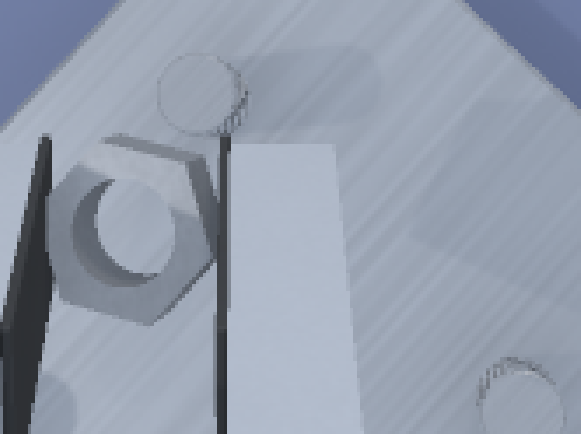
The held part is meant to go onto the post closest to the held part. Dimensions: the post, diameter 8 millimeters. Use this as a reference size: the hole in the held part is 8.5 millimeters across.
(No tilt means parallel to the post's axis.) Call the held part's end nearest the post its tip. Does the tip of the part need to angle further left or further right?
Further left
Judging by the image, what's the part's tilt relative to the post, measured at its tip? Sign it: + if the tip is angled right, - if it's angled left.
7°
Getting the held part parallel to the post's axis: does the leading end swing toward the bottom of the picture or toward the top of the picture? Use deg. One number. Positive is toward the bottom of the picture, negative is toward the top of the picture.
6
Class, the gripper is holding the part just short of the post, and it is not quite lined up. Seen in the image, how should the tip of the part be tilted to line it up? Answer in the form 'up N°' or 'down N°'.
down 6°
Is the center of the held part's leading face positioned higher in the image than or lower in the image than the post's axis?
Lower
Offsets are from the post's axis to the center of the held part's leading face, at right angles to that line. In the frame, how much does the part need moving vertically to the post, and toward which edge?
11.3 mm, toward the top edge
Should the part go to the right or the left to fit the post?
It should go to the right.
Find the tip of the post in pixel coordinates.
(196, 93)
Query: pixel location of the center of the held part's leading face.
(145, 221)
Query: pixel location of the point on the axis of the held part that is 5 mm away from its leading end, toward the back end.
(129, 229)
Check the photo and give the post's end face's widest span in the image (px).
81
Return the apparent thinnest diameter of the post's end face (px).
78
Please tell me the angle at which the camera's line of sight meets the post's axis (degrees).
8
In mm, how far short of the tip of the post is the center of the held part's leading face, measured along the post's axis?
Hard to tell when looking along the axis: probably 22 to 41 mm. A side view would help.
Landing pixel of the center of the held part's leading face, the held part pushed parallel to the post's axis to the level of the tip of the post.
(184, 215)
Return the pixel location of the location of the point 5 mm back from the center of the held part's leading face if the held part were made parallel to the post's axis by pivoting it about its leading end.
(136, 222)
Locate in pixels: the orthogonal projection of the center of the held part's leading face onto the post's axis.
(160, 81)
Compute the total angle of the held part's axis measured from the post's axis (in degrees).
9
